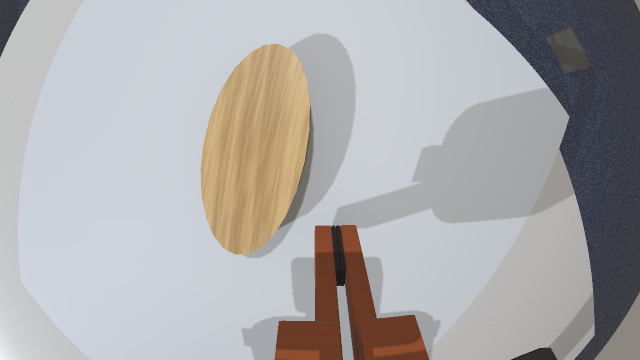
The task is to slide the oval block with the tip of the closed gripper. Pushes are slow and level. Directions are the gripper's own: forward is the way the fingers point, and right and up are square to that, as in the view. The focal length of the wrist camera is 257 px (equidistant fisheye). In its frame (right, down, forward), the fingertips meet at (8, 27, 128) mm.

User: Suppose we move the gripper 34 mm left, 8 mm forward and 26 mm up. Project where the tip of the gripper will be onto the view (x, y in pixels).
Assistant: (267, 181)

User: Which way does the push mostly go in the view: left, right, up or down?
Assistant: left

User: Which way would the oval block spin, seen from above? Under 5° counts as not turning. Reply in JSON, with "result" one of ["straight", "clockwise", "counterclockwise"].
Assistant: {"result": "clockwise"}
